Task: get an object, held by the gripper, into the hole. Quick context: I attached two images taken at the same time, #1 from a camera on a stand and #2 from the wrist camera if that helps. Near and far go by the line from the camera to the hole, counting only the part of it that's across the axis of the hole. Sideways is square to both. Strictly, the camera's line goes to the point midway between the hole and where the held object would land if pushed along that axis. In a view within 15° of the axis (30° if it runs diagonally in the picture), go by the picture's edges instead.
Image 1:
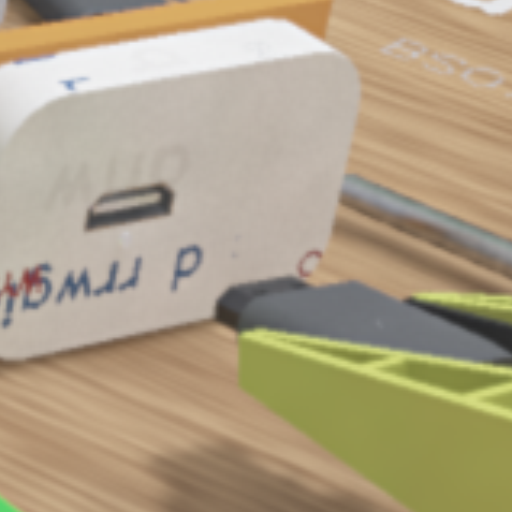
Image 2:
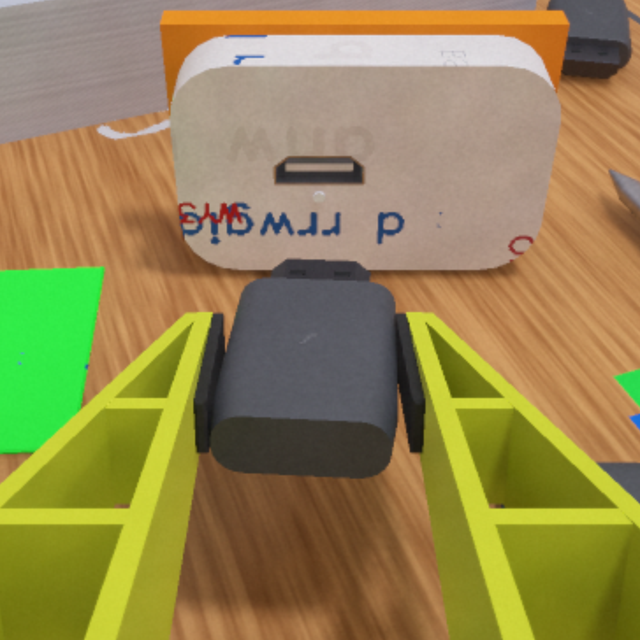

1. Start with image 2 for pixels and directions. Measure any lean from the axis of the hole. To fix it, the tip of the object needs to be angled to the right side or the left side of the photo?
It needs to be angled to the left side.
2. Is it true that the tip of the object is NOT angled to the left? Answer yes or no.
yes
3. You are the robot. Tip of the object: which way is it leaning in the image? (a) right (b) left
a
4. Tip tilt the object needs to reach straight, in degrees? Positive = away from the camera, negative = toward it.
-10.4°
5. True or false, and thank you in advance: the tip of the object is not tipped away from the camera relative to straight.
False
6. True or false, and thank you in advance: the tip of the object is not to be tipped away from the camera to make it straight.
True
